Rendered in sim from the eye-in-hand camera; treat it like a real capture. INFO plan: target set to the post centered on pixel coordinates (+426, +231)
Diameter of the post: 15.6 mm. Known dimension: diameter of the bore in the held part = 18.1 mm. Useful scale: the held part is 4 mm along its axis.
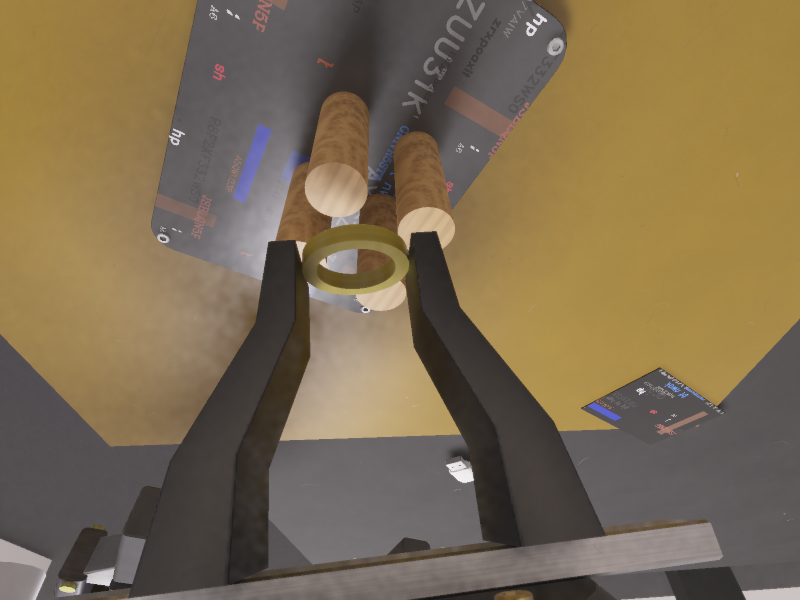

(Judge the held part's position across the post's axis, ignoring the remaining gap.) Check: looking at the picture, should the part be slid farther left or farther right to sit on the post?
Farther right

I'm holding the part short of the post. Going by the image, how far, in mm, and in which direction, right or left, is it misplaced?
18.1 mm, left

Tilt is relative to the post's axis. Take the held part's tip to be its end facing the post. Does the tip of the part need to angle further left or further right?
Further right

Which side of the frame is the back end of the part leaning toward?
Right

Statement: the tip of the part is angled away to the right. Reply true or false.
false

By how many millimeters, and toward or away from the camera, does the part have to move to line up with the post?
7.4 mm away from the camera.

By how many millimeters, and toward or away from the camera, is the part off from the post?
7.4 mm toward the camera.

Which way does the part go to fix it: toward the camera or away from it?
Away from the camera, 7.4 mm.

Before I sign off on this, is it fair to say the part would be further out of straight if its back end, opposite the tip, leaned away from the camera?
Yes

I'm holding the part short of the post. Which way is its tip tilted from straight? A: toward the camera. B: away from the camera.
A

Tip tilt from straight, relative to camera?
19° toward the camera.
